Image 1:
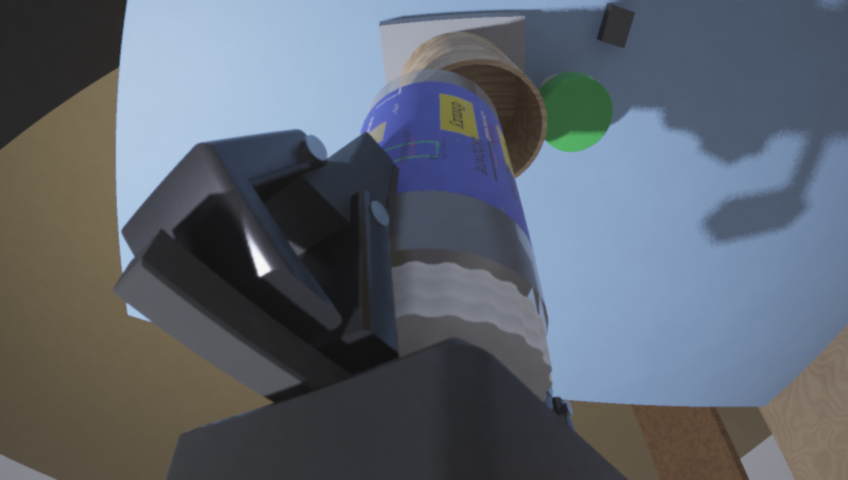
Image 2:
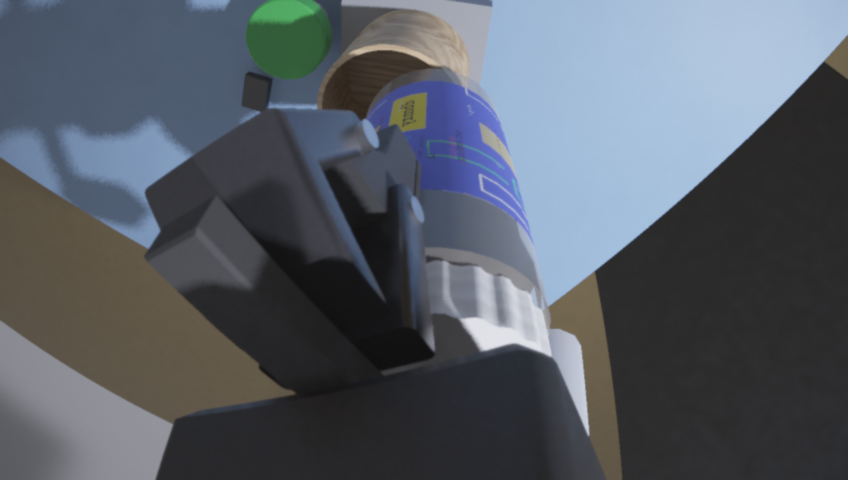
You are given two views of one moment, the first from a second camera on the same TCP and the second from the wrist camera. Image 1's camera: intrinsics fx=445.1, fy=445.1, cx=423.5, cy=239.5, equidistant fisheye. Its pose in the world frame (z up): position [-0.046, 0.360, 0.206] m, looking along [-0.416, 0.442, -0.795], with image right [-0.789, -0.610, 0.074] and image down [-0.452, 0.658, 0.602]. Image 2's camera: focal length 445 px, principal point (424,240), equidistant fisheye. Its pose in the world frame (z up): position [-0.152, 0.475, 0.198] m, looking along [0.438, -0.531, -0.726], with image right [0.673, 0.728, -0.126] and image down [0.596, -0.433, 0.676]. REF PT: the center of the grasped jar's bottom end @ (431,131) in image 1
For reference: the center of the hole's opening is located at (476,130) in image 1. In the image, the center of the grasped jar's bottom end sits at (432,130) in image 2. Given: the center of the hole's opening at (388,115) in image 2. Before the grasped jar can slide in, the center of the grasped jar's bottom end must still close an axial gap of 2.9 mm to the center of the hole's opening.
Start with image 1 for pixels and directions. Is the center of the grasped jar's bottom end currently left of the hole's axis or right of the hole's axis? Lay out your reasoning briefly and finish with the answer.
Leading end at (431,131), hole at (476,130)
Gap along the axis ≈ 2.9 mm
Pushed straight in, it lands at (431,128)
Its miss has a component of 42.7 px left
Scale that way ≈ 2.49 px/mm
Offset = 42.7 / 2.49 = 17.1 mm
So: Left
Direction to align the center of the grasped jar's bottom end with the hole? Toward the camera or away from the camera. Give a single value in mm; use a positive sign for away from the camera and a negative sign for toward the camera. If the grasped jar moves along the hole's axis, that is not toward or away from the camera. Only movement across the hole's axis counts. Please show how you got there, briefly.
Image 1: leading end at (431,131), hole at (476,130)
Image 2: leading end at (432,130), hole at (388,115)
Let g be the gap along the axis, d the offset away from image 1's camera, and s the offset to the right in image 1
s ≈ -17.1 mm
In image 1 it looks -7.0 mm out along the axis: 0.43 g + 0.9 d + 0.1 s = -7.0
In image 2 it looks -1.3 mm out along the axis: 0.49 g - 0.73 d + 0.47 s = -1.3
Solving: g = 2.9 mm, d = -7.3 mm
So: +7.3
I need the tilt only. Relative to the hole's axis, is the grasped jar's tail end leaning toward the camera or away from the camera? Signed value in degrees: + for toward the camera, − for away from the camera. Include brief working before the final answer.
Leading end at (431,131)
50 mm back along its center line: (430,205)
If it were straight, that would be at (446,197)
The difference has a component of 3.5 px away from the camera
At about 2.84 px/mm, that's 3.5 / 2.84 = 1.2 mm
Its tail end leans asin(1.2 / 50) = 1° that way, so its leading end points toward the camera
So: -1
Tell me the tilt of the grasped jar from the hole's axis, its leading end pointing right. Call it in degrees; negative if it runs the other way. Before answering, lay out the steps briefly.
Leading end at (431,131)
50 mm back along its center line: (430,205)
If it were straight, that would be at (446,197)
The difference has a component of 18.4 px left
At about 3.35 px/mm, that's 18.4 / 3.35 = 5.5 mm
Its tail end leans asin(5.5 / 50) = 6° that way, so its leading end points right
So: +6
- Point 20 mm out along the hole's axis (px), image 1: (486,151)
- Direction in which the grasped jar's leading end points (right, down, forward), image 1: [0.02, -0.65, 0.76]
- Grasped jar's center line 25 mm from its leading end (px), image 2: (432,162)
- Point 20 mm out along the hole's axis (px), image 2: (377,140)
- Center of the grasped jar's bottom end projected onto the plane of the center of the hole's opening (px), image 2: (433,127)
